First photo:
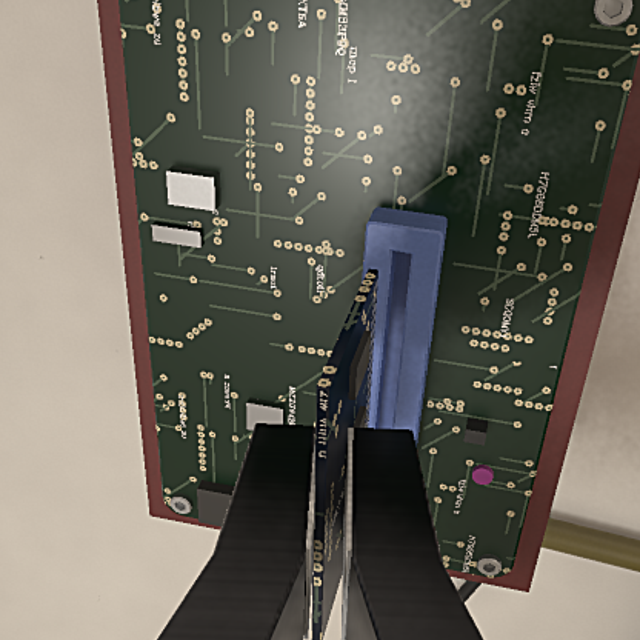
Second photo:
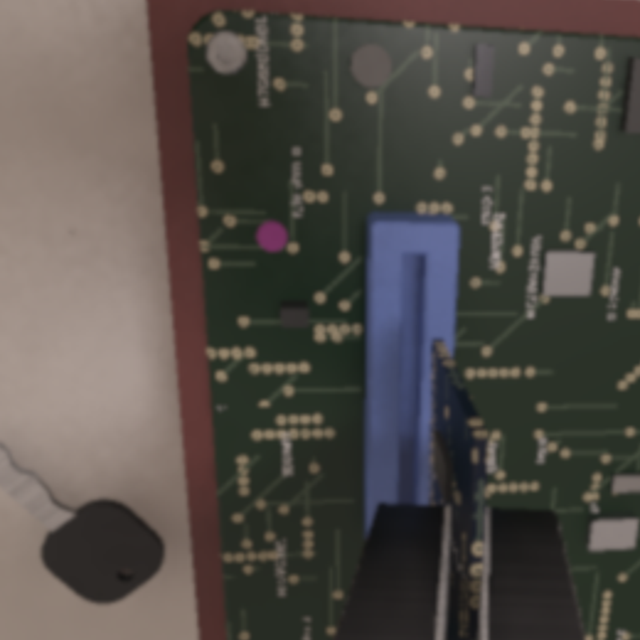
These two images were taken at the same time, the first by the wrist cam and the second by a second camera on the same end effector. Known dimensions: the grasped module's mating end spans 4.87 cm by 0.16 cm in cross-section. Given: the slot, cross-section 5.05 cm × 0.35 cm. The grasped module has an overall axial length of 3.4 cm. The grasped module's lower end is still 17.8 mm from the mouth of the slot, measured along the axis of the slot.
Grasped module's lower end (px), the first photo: (366, 395)
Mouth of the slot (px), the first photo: (389, 371)
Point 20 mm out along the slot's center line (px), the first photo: (369, 433)
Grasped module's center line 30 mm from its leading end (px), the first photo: (325, 513)
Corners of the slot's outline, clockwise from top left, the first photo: (392, 251), (411, 254), (386, 472), (370, 469)
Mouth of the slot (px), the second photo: (410, 405)
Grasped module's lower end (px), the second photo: (434, 489)
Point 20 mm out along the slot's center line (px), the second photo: (427, 458)
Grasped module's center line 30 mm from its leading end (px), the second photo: (469, 602)
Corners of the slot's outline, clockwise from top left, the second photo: (404, 255), (426, 255), (416, 535), (397, 536)
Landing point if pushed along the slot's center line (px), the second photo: (418, 439)
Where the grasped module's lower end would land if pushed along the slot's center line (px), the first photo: (384, 342)
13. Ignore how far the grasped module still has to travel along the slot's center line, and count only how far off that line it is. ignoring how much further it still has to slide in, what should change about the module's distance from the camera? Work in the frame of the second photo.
make it closer
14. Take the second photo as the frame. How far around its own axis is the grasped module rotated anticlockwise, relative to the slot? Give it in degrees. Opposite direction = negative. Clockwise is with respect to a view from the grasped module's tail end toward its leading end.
+1
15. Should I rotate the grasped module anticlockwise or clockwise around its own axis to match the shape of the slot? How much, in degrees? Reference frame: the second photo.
Clockwise, 1°
